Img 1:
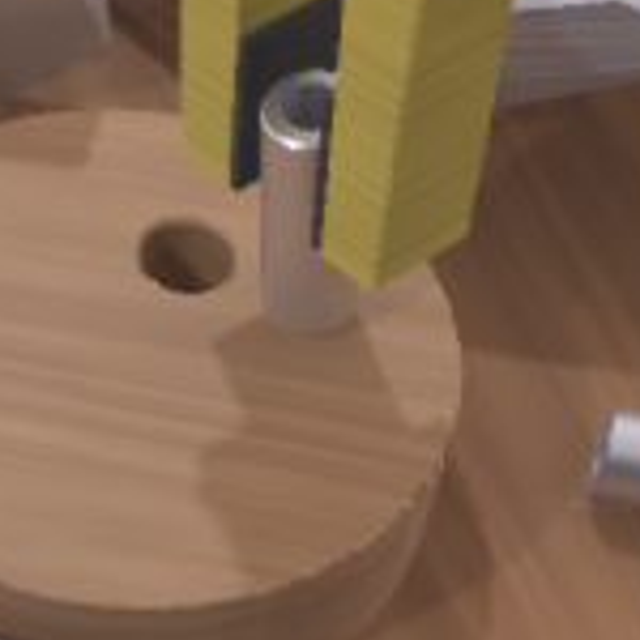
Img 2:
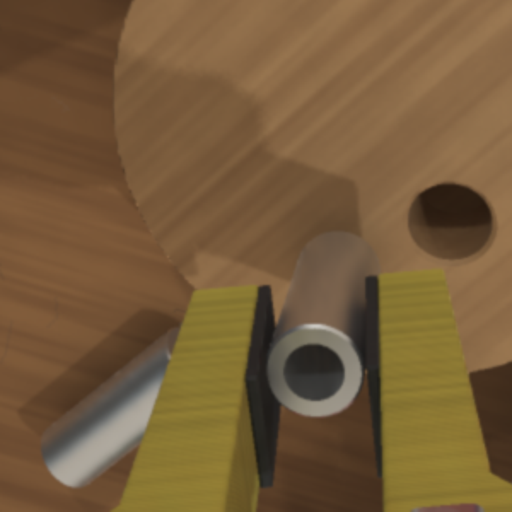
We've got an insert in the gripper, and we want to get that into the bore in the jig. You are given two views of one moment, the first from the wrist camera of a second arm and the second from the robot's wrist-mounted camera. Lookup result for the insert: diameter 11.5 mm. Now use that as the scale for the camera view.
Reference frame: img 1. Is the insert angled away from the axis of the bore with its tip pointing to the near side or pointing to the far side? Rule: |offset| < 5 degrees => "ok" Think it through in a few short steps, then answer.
If it were straight, the insert would be seen about 44° from end-on
It's seen about 41° from end-on
Its rear end leans 44 - 41 = 3° to the near side, so its tip points to the far side
Final answer: ok
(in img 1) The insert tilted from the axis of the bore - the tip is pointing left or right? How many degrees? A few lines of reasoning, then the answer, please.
Tip at (309, 295)
30 mm back along its center line: (314, 107)
If it were straight, that would be at (353, 100)
The difference has a component of 36.8 px left
At about 9.54 px/mm, that's 36.8 / 9.54 = 3.9 mm
Its rear end leans asin(3.9 / 30) = 7° that way, so its tip points right
Final answer: Right, 7 degrees
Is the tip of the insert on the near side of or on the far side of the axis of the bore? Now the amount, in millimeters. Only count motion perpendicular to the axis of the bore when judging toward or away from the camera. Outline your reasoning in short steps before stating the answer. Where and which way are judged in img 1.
Img 1: tip at (309, 295), bore at (187, 254)
Img 2: tip at (338, 270), bore at (449, 224)
Let g be the gap along the axis, d the offset away from img 1's camera, and s the offset to the right in img 1
s ≈ 14.9 mm
In img 1 it looks -2.8 mm out along the axis: 0.7 g + 0.71 d - 0.03 s = -2.8
In img 2 it looks -14.3 mm across the axis (right is positive): 0.78 d - 0.63 s = -14.3
Solving: g = 3.0 mm, d = -6.3 mm
Final answer: Near side, 6.3 mm
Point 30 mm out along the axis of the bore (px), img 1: (218, 60)
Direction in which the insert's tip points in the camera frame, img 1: [0.15, 0.53, 0.84]
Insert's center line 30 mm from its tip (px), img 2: (314, 372)
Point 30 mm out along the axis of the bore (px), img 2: (435, 347)
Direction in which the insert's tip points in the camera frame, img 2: [0.05, -0.19, 0.98]
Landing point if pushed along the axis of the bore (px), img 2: (341, 260)
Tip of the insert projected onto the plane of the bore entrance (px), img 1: (305, 313)
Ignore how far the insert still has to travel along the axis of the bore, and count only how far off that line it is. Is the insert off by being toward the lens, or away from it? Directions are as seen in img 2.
Away from the lens, 8.8 mm.
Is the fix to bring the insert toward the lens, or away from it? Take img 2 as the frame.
Toward the lens, 8.8 mm.
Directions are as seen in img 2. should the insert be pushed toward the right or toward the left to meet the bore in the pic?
toward the right
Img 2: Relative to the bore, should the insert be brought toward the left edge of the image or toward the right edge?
It should be brought toward the right edge.
